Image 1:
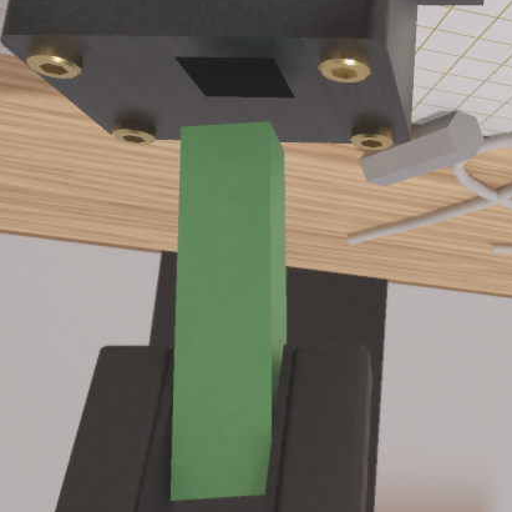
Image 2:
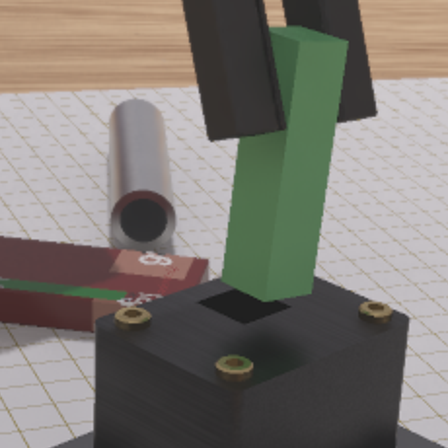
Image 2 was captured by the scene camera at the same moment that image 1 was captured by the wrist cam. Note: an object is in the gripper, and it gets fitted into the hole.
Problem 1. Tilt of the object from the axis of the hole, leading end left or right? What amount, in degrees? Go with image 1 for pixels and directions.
5.7° left

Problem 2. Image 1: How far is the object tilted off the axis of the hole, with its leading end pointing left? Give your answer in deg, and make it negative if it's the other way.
5.7

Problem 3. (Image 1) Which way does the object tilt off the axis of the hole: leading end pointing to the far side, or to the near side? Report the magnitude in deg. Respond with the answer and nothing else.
2.4° to the far side

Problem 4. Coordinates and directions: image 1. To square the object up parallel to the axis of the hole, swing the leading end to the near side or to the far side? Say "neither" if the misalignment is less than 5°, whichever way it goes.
neither

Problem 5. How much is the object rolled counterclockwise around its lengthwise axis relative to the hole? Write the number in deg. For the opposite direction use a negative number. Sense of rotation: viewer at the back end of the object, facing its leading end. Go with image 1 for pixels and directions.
-3.7

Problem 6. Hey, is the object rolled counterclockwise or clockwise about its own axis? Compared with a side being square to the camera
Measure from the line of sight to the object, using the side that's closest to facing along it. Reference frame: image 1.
Counterclockwise

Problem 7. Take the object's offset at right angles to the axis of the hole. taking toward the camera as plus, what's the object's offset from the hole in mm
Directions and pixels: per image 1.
-7 mm

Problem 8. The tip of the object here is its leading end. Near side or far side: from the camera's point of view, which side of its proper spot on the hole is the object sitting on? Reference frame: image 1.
Far side

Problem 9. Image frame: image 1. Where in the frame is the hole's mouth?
(237, 78)

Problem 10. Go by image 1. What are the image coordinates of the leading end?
(235, 140)

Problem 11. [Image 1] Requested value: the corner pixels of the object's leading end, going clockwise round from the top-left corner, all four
(180, 126), (270, 121), (284, 152), (203, 157)

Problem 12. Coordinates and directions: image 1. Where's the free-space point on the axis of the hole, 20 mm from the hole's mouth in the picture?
(219, 226)

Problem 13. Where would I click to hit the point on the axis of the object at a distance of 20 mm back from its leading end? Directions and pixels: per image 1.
(234, 285)

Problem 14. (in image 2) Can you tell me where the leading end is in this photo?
(266, 287)

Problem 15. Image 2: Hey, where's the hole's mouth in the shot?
(244, 304)

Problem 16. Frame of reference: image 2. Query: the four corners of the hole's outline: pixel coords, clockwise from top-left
(195, 302), (243, 285), (292, 307), (244, 324)

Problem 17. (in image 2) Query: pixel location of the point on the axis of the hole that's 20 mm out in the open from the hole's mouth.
(250, 202)

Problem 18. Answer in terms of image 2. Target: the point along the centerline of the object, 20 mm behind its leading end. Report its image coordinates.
(280, 180)

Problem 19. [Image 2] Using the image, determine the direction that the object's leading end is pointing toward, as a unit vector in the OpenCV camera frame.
[-0.17, 0.92, 0.35]

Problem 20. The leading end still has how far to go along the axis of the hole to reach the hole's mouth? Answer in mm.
6 mm

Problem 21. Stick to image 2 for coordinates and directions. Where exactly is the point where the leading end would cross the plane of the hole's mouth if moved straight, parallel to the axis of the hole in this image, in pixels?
(264, 318)

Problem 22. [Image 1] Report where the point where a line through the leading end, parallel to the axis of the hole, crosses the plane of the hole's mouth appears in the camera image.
(240, 98)

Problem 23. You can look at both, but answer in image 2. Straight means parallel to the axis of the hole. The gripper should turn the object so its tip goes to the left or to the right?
So the tip goes to the right.

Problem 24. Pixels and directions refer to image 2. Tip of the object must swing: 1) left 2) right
2
